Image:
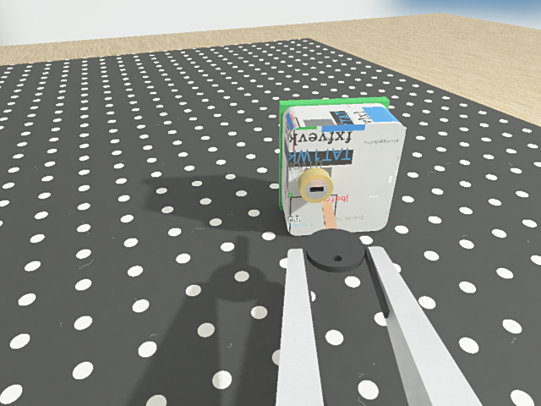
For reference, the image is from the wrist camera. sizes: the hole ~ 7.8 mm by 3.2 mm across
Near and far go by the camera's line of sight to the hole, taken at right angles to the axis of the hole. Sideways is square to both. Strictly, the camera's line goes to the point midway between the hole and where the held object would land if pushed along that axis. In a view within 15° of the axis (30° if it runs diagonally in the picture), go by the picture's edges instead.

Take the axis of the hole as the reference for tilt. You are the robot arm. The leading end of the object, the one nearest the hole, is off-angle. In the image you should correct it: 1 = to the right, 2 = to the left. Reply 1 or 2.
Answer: 2

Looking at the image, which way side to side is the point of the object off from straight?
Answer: Right

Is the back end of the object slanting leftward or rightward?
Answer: It slants leftward.

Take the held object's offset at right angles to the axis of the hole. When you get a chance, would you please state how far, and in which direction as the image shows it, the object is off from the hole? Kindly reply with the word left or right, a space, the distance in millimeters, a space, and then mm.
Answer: right 1.2 mm

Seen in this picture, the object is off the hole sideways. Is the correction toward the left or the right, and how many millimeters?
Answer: Toward the left, 1.2 mm

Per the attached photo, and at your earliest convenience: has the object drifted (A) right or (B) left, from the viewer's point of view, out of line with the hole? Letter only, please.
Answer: A

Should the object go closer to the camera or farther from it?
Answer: Closer
